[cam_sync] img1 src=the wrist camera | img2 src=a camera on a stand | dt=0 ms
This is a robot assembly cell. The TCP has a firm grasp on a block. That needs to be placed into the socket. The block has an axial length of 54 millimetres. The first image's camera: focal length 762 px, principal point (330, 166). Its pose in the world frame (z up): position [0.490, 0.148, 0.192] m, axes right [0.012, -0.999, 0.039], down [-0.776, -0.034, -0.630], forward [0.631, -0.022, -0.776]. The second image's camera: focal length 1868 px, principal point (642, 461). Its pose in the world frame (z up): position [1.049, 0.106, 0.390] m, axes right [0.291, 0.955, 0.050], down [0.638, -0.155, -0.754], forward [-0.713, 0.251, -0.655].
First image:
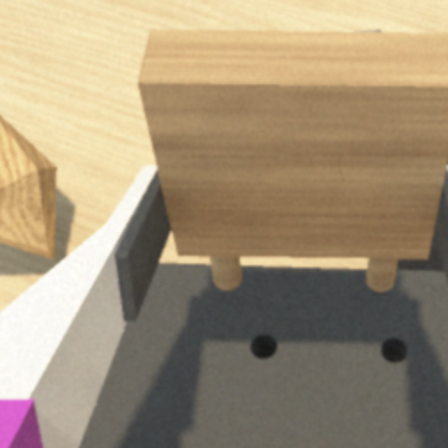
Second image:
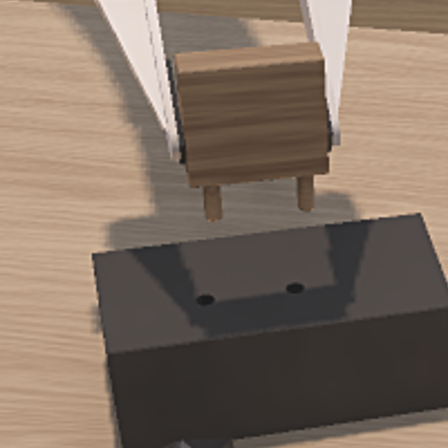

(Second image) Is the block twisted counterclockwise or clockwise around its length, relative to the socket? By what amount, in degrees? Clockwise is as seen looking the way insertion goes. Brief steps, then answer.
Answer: Across its tip, its midline runs from (205, 218) to (314, 206)
Matched to the socket, that would run from (205, 218) to (314, 207)
So it's rolled about 1° counterclockwise
So: 1° counterclockwise

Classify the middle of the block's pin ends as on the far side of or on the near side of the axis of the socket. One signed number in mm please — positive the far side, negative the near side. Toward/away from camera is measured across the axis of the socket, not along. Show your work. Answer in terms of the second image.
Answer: The second image: tip at (260, 212), socket at (250, 294)
The first image: tip at (304, 280), socket at (329, 348)
Let g be the gap along the axis, d the offset away from the second image's camera, and s the offset to the right in the second image
s ≈ 5.6 mm
In the second image it looks 24.2 mm out along the axis: 0.81 g + 0.58 d = 24.2
In the first image it looks 11.7 mm out along the axis: 0.43 g - 0.9 d + 0.02 s = 11.7
Solving: g = 29.1 mm, d = 1.0 mm
So: 1.0

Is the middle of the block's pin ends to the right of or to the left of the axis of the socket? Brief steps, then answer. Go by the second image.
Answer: Tip at (260, 212), socket at (250, 294)
Gap along the axis ≈ 29.0 mm
Pushed straight in, it lands at (268, 290)
Its miss has a component of 18.2 px right
Scale that way ≈ 3.25 px/mm
Offset = 18.2 / 3.25 = 5.6 mm
So: Right

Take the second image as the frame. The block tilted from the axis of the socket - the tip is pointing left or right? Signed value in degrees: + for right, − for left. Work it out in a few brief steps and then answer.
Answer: Tip at (260, 212)
50 mm back along its center line: (250, 68)
If it were straight, that would be at (246, 65)
The difference has a component of 4.1 px right
At about 3.56 px/mm, that's 4.1 / 3.56 = 1.2 mm
Its upper end leans asin(1.2 / 50) = 1° that way, so its tip points left
So: -1

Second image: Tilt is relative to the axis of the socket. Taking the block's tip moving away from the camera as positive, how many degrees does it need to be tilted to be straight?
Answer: -2°

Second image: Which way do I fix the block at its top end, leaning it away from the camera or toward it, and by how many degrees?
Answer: Away from the camera, 2°

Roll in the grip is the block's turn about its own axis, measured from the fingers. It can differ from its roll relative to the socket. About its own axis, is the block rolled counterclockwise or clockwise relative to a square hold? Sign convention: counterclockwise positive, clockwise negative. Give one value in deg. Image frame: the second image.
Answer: 0
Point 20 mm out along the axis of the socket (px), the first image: (333, 302)
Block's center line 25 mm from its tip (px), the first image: (303, 195)
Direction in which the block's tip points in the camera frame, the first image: [-0.02, 0.66, 0.75]
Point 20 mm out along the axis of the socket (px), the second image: (244, 240)
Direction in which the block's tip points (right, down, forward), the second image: [-0.08, 0.74, 0.67]
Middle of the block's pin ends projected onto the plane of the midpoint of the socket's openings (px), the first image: (302, 350)

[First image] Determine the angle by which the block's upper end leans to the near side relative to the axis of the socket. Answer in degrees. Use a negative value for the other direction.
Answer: -2

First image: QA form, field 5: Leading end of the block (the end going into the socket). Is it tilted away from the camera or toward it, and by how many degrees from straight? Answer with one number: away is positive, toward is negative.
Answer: -2°
